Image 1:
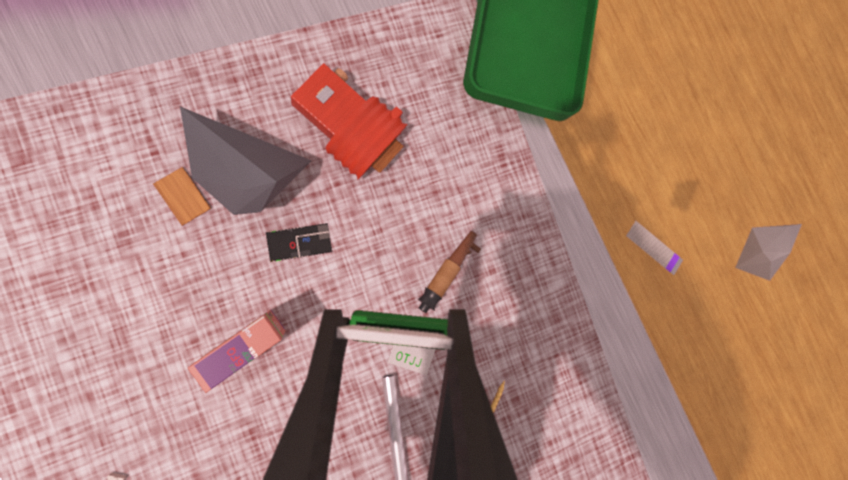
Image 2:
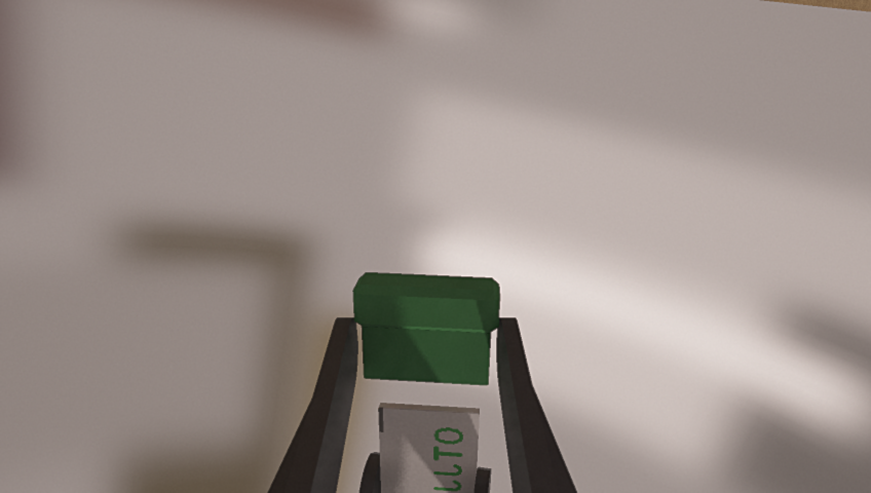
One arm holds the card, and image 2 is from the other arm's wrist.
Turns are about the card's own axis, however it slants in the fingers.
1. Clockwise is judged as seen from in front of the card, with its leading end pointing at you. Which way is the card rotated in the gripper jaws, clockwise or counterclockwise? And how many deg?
5.9° counterclockwise
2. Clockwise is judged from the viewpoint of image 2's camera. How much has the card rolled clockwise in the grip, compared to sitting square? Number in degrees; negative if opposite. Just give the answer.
-5.9
